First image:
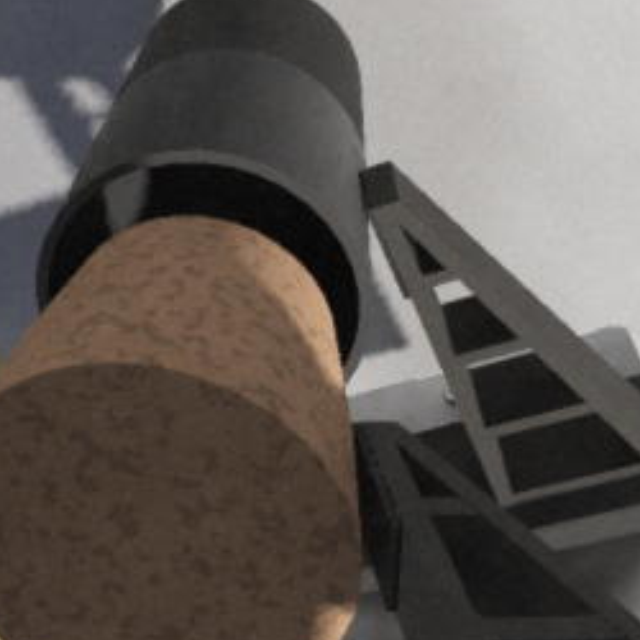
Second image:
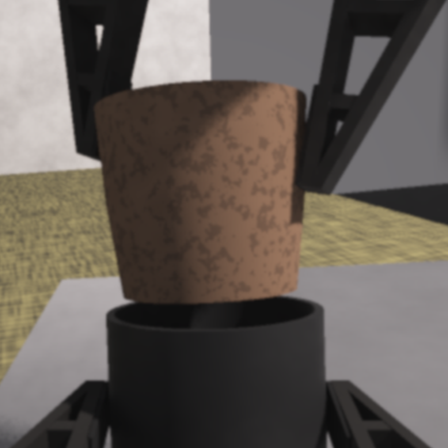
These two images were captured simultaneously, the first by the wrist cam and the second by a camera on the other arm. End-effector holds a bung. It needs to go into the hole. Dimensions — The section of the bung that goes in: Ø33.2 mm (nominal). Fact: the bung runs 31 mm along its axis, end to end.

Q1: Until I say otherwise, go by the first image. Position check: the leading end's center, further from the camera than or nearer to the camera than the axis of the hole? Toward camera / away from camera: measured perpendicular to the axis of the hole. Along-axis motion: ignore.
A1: Further
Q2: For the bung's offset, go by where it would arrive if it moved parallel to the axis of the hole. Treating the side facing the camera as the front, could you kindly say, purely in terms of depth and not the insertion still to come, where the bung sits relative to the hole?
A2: Behind it
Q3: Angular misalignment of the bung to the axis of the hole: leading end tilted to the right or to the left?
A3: Right
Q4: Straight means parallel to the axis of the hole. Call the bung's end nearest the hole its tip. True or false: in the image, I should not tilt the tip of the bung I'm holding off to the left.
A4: False
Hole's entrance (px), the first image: (200, 304)
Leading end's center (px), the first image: (197, 338)
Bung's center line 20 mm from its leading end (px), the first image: (164, 460)
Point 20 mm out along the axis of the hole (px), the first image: (175, 421)
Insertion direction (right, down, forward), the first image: [0.16, -0.37, 0.92]
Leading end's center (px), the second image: (210, 291)
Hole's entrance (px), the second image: (214, 308)
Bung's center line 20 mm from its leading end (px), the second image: (203, 172)
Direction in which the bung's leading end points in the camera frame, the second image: [0.05, 1.00, 0.01]
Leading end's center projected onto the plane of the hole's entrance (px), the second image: (210, 310)
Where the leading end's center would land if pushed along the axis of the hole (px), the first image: (201, 321)
